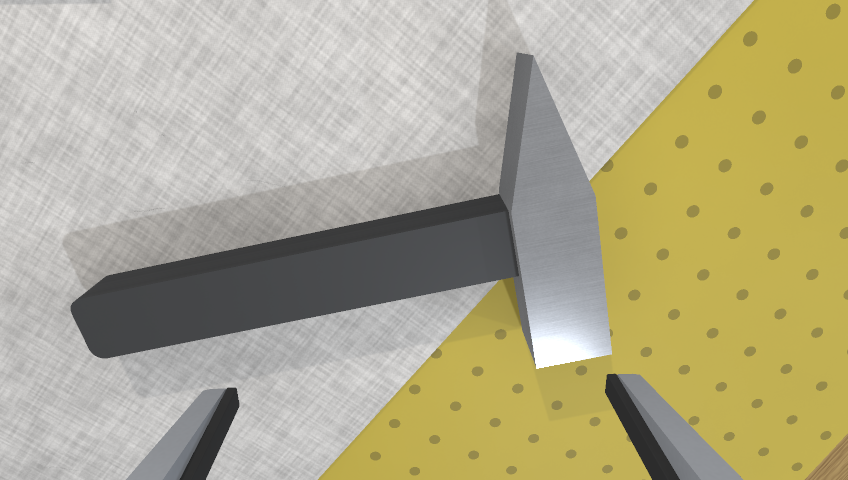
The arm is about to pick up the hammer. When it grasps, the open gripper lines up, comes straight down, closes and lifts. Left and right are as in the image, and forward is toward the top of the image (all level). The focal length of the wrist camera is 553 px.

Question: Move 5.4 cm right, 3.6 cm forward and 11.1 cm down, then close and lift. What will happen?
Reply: It swings in the fingers, since they grip too far from its center of mass.

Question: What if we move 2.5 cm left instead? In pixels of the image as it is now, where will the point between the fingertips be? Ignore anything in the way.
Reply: (301, 390)

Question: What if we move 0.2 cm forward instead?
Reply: (422, 382)

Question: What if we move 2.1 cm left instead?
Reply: (321, 390)
